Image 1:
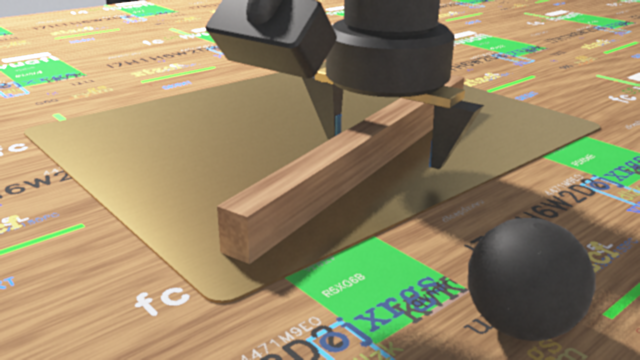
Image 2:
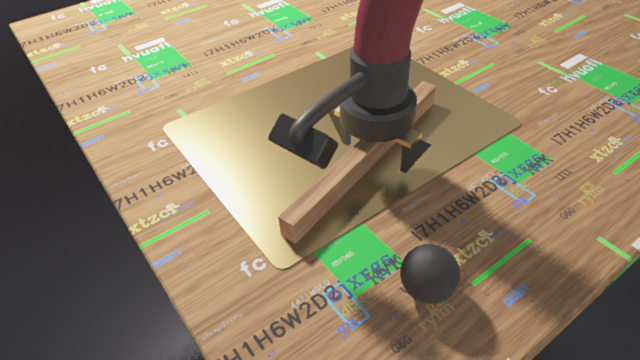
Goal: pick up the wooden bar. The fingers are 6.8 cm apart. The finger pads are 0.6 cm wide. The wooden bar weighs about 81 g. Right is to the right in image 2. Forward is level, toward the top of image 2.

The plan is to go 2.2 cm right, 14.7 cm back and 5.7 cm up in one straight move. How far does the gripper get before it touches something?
About 2.4 cm
